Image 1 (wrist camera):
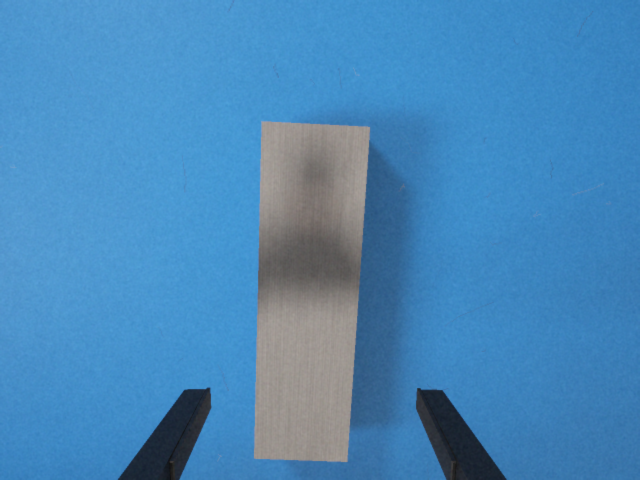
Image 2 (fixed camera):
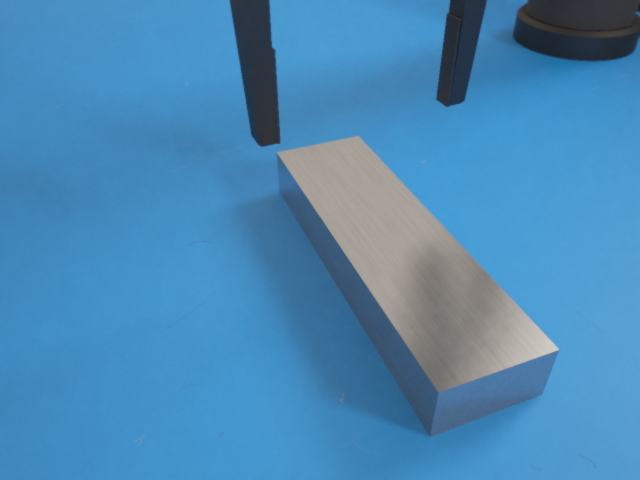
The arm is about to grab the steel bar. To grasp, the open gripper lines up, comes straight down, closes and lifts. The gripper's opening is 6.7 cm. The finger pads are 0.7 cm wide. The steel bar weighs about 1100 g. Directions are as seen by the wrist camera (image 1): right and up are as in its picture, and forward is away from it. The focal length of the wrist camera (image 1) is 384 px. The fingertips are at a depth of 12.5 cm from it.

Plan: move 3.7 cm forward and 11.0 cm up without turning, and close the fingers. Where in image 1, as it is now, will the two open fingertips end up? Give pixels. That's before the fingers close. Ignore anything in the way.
(236, 101) and (394, 103)

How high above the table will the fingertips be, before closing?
0.6 cm

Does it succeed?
No

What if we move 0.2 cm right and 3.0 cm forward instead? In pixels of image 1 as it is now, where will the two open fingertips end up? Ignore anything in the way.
(236, 367) and (402, 367)

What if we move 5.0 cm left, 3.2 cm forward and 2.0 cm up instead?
(112, 317) and (276, 318)

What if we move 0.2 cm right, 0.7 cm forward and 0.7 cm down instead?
(222, 409) and (416, 409)

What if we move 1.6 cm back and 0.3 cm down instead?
(194, 432) and (430, 433)

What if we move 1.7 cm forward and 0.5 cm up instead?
(223, 365) and (404, 365)

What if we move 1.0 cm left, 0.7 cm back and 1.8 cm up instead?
(170, 350) and (388, 350)

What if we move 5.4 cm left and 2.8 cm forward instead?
(95, 368) and (263, 369)
